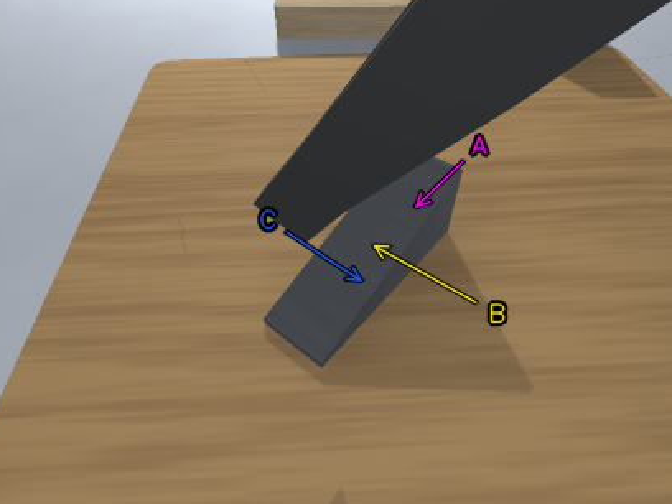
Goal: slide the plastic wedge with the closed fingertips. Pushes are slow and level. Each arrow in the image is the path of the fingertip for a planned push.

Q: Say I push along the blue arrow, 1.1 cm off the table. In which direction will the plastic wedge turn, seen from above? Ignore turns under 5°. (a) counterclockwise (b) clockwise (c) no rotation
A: a
